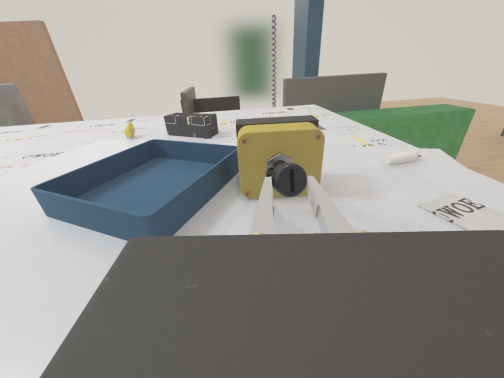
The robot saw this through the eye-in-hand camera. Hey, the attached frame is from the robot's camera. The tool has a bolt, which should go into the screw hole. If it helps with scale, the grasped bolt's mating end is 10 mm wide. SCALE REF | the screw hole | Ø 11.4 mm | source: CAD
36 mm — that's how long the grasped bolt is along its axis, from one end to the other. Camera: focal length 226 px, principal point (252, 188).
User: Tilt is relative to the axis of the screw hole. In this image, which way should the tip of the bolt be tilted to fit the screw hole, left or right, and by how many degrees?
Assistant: Right, 16 degrees
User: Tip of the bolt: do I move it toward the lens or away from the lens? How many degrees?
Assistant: Toward the lens, 14°
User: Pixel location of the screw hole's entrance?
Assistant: (280, 167)
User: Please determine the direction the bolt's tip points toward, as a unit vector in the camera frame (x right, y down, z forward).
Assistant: [-0.22, -0.17, 0.96]
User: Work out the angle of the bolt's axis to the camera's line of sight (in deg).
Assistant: 19°
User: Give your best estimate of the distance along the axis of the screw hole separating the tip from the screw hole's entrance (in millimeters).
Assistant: 10.2 mm
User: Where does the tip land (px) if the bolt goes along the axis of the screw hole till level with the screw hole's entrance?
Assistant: (270, 167)
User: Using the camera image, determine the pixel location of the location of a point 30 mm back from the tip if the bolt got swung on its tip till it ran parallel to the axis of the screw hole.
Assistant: (277, 195)
